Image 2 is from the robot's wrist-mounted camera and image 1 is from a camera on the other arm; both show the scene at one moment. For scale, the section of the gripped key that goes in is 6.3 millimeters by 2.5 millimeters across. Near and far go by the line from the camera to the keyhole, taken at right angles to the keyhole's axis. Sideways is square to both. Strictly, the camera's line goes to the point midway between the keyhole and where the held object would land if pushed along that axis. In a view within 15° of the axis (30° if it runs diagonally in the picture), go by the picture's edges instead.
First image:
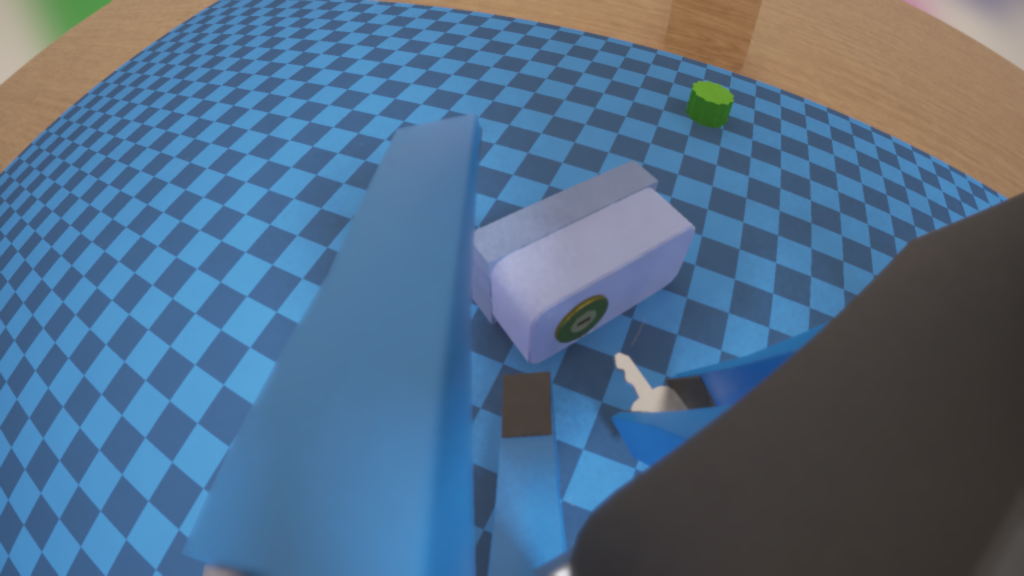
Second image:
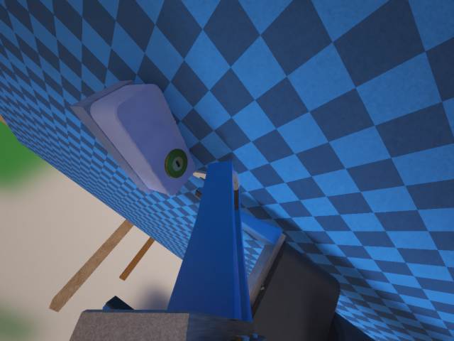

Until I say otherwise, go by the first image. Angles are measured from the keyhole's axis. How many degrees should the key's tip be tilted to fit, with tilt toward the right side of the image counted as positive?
-4°
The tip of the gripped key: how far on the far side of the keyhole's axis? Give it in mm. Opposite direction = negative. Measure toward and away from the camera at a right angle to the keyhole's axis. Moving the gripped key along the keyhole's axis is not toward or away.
-5.2
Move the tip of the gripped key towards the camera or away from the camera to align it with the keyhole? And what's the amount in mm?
away, 5.2 mm
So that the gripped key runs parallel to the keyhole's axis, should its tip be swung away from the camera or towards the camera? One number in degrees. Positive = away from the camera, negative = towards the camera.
4
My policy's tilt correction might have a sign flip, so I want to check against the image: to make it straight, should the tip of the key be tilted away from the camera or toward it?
The tip should be tilted away from the camera.
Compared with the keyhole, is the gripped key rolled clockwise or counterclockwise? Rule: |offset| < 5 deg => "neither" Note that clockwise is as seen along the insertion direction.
neither
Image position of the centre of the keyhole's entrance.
(583, 321)
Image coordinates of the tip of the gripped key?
(616, 355)
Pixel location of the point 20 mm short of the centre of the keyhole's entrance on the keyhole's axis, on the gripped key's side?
(615, 359)
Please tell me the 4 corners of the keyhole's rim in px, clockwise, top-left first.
(577, 323), (590, 315), (589, 319), (576, 327)
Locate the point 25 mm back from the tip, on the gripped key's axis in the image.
(655, 410)
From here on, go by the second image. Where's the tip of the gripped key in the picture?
(193, 173)
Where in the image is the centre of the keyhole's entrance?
(177, 163)
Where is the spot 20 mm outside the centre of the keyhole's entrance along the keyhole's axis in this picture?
(196, 167)
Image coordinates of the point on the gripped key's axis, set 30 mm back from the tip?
(228, 179)
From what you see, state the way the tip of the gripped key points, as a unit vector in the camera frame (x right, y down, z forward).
[-0.92, -0.15, 0.36]
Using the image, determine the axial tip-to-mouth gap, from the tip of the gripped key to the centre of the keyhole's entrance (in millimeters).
20.6 mm
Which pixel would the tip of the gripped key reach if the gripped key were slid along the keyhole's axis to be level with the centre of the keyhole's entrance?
(174, 169)
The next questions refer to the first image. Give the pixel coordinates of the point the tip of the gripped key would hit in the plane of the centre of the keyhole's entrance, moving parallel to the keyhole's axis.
(582, 315)
